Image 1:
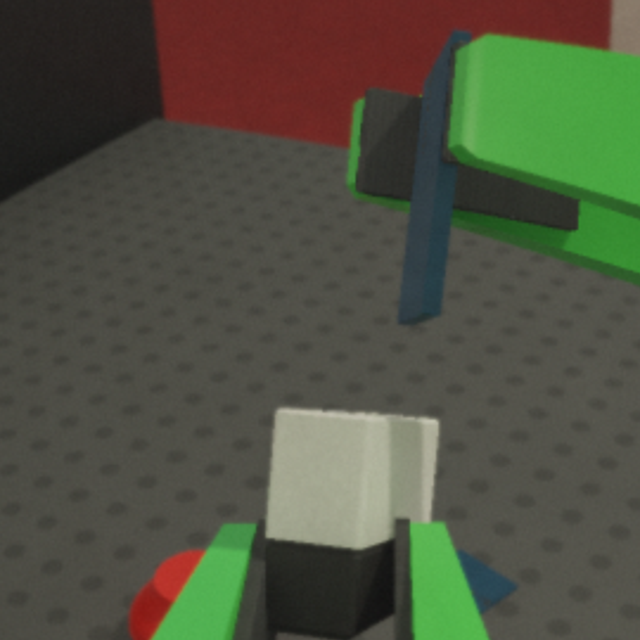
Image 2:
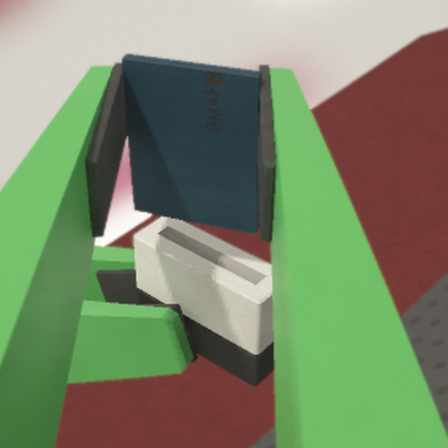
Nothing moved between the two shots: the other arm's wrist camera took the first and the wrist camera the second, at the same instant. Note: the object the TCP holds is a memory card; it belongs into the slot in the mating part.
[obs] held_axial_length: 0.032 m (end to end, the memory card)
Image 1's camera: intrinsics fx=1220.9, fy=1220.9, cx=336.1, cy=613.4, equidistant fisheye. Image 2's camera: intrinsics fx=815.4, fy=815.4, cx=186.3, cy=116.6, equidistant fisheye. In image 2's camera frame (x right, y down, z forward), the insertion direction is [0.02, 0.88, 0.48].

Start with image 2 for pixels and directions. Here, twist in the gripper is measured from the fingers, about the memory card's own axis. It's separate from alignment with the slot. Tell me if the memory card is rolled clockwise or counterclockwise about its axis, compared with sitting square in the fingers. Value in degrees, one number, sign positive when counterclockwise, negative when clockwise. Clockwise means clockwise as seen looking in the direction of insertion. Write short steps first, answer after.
Across its leading end, its midline runs from (136, 208) to (258, 232)
Square in the fingers, that would run from (131, 219) to (260, 220)
So it's rolled about 17° clockwise
Final answer: -17

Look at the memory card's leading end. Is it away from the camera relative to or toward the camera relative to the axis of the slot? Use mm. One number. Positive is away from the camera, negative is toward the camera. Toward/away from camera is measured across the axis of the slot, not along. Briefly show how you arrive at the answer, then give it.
Image 2: leading end at (195, 220), slot at (210, 254)
Image 1: leading end at (416, 320), slot at (365, 414)
Let g be the gap along the axis, d the offset away from image 2's camera, and s the offset to the right in image 2
s ≈ -2.7 mm
In image 2 it looks 6.4 mm out along the axis: 0.78 g + 0.62 d + 0.01 s = 6.4
In image 1 it looks 5.0 mm across the axis (right is positive): -0.91 d - 0.42 s = 5.0
Solving: g = 11.6 mm, d = -4.2 mm
Final answer: -4.2

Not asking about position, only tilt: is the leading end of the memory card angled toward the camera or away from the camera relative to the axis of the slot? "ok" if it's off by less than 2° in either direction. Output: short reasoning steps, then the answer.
Leading end at (195, 220)
30 mm back along its center line: (190, 74)
If it were straight, that would be at (193, 73)
The difference has a component of 1.6 px toward the camera
At about 2.61 px/mm, that's 1.6 / 2.61 = 0.6 mm
Its rear end leans asin(0.6 / 30) = 1° that way, so its leading end points away from the camera
Final answer: ok

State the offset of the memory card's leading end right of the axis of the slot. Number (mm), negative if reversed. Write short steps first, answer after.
Leading end at (195, 220), slot at (210, 254)
Gap along the axis ≈ 11.5 mm
Pushed straight in, it lands at (196, 267)
Its miss has a component of 13.8 px left
Scale that way ≈ 5.13 px/mm
Offset = 13.8 / 5.13 = 2.7 mm
Final answer: -2.7

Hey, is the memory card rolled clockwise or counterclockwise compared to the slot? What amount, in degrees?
21° counterclockwise

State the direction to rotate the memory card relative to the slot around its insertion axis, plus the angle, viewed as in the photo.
clockwise, 21°

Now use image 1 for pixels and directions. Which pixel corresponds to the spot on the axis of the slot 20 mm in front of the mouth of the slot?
(380, 245)

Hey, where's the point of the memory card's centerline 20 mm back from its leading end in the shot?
(435, 154)

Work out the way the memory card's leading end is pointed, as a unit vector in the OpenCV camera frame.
[-0.11, 0.98, 0.18]

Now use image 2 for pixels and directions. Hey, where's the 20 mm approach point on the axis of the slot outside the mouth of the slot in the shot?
(209, 168)

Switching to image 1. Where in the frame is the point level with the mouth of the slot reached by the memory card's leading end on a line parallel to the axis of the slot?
(408, 418)

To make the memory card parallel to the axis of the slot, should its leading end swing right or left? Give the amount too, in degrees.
1° right
